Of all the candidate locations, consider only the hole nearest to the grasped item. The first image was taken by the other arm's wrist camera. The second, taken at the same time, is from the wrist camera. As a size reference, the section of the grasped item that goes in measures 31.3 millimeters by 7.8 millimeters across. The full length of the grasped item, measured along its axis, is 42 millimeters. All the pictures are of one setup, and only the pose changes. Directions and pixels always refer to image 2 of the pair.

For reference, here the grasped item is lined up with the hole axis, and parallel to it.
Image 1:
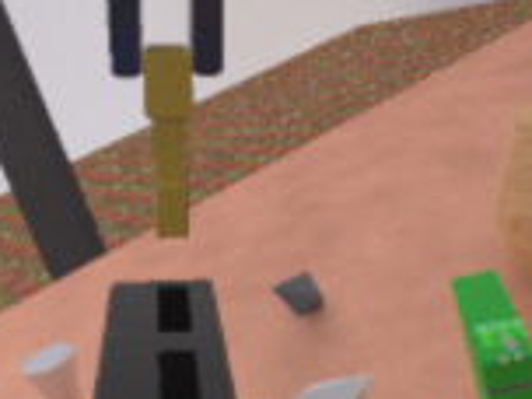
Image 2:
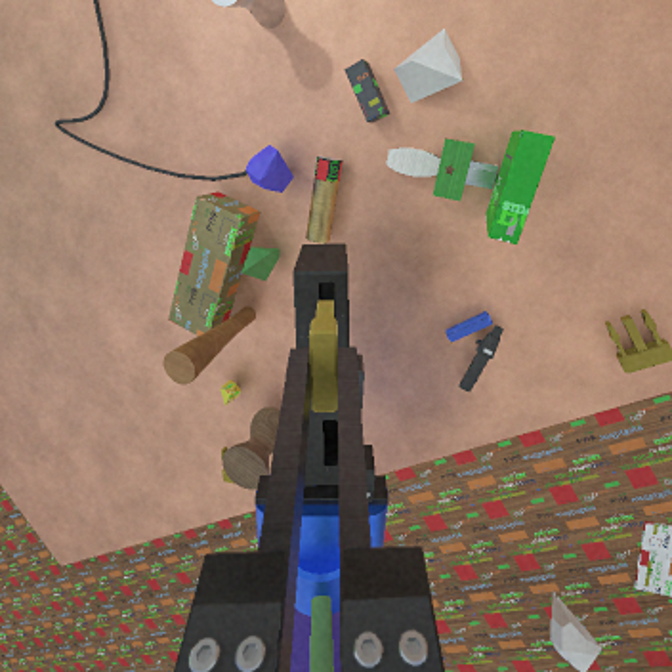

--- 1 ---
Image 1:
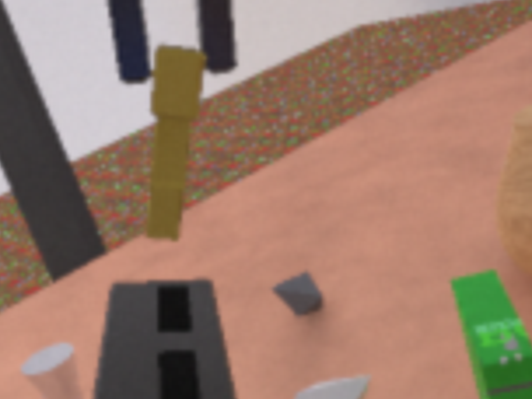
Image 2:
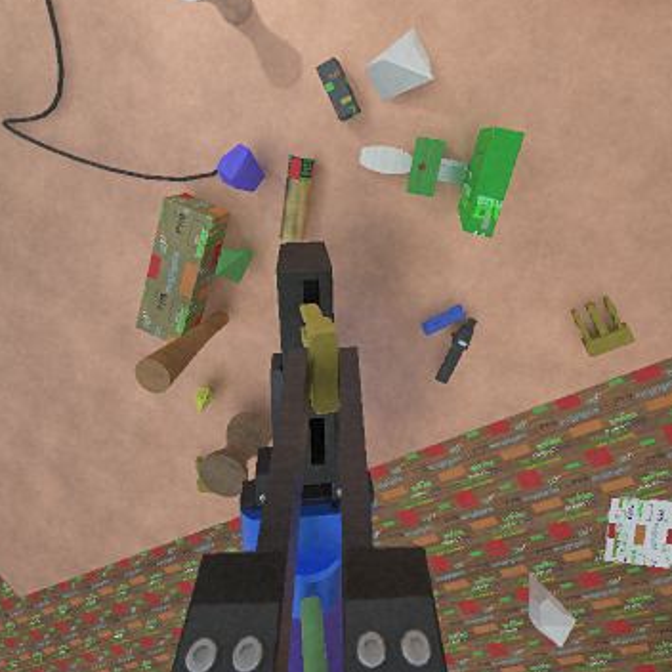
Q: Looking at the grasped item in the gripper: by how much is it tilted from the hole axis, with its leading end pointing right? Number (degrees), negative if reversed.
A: -7

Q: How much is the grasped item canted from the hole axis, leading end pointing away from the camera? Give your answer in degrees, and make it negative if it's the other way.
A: +1

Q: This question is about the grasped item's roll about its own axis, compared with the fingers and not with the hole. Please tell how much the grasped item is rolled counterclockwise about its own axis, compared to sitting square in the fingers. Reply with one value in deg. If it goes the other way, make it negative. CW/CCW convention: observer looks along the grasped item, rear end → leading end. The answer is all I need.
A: 0
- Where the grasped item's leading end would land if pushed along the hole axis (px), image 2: (307, 313)
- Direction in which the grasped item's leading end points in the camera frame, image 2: [-0.25, -0.22, 0.94]
